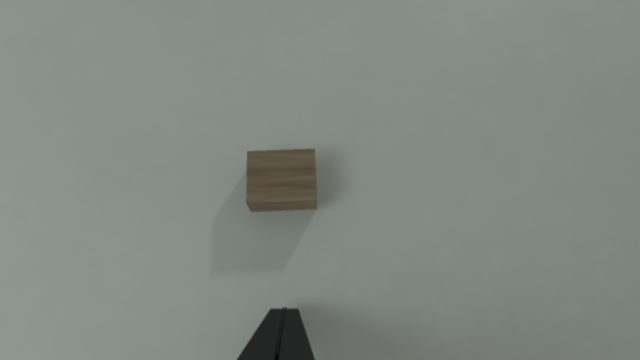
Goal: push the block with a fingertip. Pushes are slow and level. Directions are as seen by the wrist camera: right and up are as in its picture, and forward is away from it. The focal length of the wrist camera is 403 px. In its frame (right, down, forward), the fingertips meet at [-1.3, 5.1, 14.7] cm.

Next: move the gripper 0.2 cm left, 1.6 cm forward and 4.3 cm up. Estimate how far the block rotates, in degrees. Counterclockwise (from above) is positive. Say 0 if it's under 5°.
0

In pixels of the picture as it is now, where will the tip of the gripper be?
[282, 200]

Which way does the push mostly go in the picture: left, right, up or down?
up

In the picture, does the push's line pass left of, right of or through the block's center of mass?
Through it
